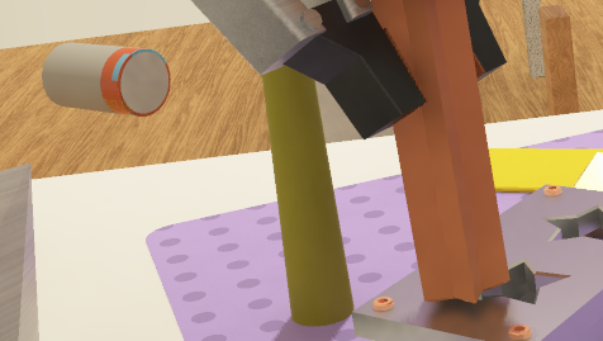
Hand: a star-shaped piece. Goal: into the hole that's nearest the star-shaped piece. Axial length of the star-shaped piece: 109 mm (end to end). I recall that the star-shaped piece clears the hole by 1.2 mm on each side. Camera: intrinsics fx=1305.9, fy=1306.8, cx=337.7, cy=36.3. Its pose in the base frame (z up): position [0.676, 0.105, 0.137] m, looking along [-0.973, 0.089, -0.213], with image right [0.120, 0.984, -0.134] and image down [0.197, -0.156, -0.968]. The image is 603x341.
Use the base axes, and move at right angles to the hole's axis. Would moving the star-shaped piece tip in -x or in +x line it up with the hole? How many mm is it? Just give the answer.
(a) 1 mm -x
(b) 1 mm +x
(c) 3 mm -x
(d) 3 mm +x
c

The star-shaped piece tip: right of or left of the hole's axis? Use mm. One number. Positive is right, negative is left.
-11

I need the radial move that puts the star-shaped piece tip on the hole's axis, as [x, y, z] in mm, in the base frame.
[-2.6, 11.9, 0.0]

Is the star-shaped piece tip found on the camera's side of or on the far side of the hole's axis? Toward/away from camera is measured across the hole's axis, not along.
Camera's side

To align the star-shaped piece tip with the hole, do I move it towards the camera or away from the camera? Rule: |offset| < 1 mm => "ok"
Away

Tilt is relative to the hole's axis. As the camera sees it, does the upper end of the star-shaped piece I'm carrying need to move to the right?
Yes

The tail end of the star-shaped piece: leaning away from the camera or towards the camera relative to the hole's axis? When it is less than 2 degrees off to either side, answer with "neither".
neither

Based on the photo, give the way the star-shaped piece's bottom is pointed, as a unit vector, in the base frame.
[-0.01, 0.05, -1.00]
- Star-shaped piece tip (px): [464, 288]
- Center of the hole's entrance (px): [511, 282]
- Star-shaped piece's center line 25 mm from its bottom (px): [447, 190]
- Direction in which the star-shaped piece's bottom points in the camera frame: [0.18, 0.96, 0.23]
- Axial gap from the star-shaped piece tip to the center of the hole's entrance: 2 mm
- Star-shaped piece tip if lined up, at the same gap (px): [510, 275]
